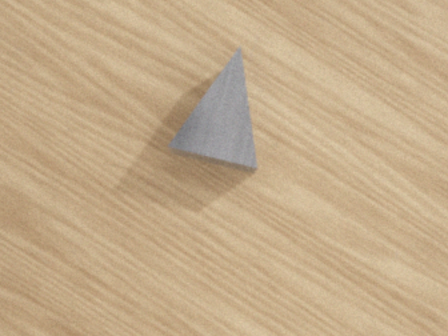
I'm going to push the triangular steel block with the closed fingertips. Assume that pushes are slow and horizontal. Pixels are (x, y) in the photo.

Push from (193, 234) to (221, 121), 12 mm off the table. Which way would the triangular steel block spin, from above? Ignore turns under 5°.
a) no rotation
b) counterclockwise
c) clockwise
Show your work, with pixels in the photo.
In the photo, it goes mostly up.
The center of mass is at (221, 124).
The push's line passes through the center of mass.
Pushing up, through the center of mass, slides it with almost no turn.
Answer: a
